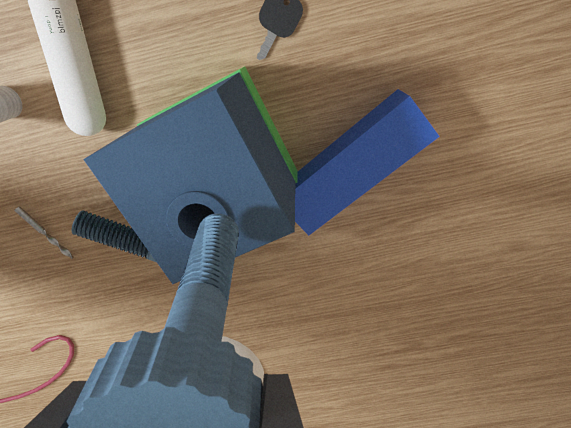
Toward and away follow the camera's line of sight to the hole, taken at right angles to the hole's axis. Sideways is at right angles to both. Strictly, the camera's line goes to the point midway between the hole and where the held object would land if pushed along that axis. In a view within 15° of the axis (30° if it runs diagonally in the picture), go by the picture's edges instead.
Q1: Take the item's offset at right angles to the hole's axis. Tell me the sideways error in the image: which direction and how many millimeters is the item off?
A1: Right, 11.3 mm
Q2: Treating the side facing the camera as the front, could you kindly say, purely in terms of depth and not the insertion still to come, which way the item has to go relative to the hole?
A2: Toward the back
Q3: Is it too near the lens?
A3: Yes
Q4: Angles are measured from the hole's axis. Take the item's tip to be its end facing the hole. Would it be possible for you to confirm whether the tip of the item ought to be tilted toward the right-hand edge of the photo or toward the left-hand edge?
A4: It ought to be tilted toward the right-hand edge.
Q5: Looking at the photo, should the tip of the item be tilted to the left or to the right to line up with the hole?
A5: To the right.
